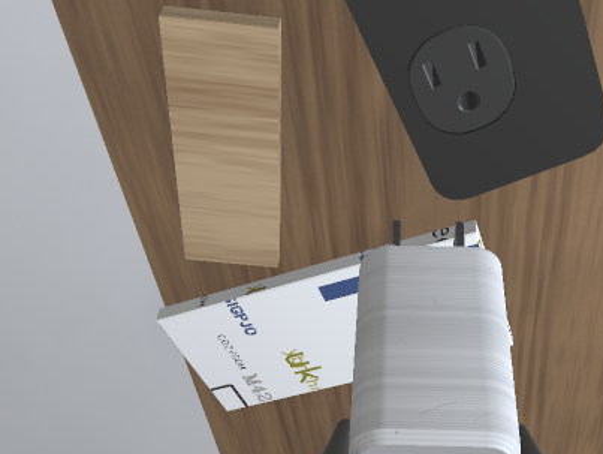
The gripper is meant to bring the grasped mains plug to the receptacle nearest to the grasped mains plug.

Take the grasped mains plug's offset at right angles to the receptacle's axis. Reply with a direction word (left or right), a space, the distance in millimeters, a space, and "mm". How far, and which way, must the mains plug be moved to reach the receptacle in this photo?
right 10.9 mm

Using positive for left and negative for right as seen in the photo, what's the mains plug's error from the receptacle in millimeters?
+10.9 mm

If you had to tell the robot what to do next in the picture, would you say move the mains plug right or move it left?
I'd say move it right.

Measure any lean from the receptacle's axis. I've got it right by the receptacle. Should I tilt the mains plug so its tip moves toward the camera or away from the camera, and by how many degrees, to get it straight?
Tip away from the camera, 3°

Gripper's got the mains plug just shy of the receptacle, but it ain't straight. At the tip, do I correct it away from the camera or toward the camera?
Away

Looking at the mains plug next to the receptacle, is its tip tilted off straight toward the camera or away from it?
Its tip is tilted off toward the camera.

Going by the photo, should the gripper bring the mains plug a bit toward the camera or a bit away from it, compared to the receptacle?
A bit toward the camera, 1.2 mm.

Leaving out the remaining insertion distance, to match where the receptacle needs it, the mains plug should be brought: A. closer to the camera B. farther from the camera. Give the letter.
A

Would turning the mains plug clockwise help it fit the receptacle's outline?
No.

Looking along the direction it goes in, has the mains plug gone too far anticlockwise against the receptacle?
No

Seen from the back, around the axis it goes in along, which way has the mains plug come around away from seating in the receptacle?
Clockwise
